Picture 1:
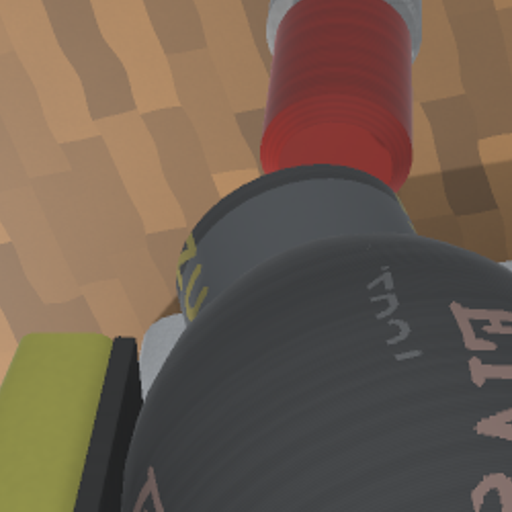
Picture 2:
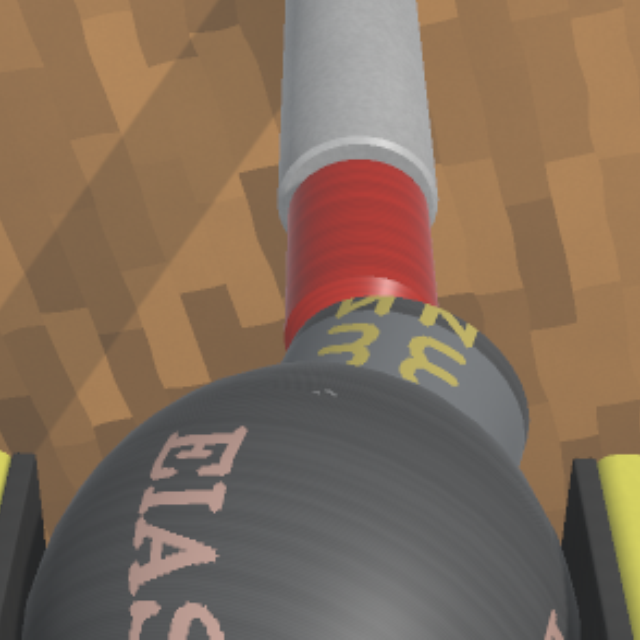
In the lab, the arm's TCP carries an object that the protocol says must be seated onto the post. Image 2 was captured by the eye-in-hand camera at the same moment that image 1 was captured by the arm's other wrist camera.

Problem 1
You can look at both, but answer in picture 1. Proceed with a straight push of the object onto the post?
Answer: Not yet. Tilt the object's back end 18 degrees left, pivoting on its leading end. Shift the object 3.2 mm right and 3.4 mm closer to the camera. Then guide it straight on.
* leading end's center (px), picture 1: (295, 257)
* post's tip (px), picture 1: (335, 168)
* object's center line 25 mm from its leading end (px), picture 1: (371, 465)
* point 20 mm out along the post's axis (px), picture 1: (326, 312)
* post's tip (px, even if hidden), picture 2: (363, 352)
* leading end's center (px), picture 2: (405, 397)
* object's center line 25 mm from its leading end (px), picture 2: (320, 609)
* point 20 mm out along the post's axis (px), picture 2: (368, 510)
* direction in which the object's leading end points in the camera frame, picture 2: [0.30, -0.46, 0.83]
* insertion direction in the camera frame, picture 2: [0.00, -0.51, 0.86]
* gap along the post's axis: 9.6 mm
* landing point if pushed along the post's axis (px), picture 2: (400, 327)
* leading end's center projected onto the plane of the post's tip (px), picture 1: (301, 192)
